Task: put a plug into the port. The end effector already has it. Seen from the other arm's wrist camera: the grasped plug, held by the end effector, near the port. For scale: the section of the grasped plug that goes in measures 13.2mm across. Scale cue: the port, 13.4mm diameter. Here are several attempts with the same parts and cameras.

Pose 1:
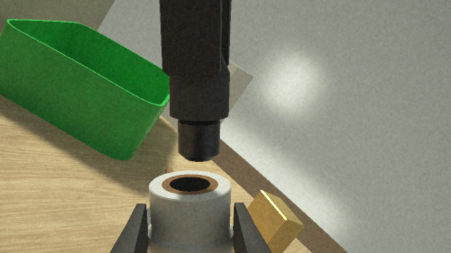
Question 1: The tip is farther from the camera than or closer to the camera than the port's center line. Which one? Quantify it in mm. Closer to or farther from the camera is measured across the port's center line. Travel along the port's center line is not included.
1 mm closer
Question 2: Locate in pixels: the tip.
(198, 157)
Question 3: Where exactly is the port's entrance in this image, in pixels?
(189, 183)

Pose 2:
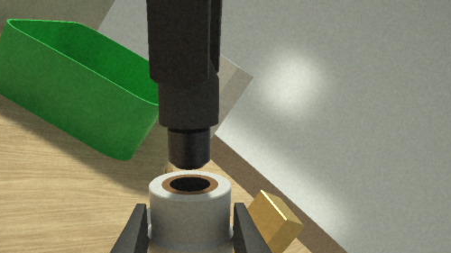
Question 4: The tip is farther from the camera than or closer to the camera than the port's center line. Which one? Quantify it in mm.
3 mm closer
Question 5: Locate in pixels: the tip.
(189, 165)
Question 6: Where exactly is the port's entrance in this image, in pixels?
(189, 183)

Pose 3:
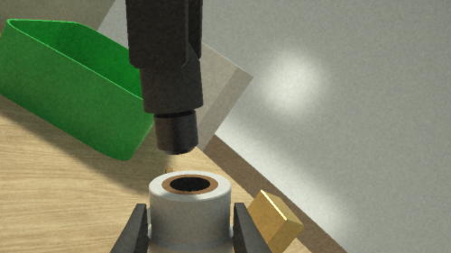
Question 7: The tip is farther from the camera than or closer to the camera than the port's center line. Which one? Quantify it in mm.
1 mm closer
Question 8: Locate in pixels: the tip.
(178, 150)
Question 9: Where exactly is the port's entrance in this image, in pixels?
(189, 183)

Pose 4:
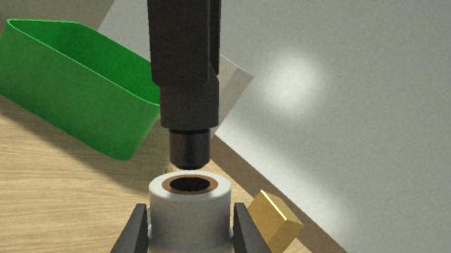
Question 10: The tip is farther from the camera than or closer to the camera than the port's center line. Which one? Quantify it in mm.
0 mm
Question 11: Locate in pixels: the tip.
(189, 165)
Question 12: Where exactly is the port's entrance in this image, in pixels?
(189, 183)

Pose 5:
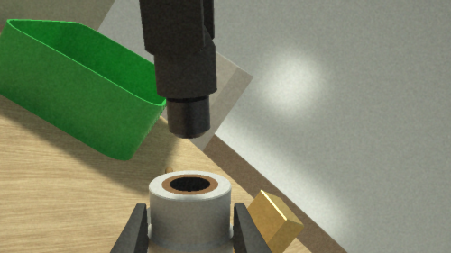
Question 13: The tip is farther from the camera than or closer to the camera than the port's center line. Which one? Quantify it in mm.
0 mm
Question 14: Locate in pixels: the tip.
(189, 133)
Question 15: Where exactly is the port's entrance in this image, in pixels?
(189, 183)

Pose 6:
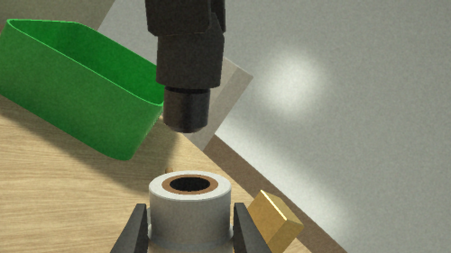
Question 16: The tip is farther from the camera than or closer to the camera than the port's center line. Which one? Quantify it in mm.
7 mm closer
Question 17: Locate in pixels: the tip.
(184, 128)
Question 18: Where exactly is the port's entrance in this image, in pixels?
(189, 183)
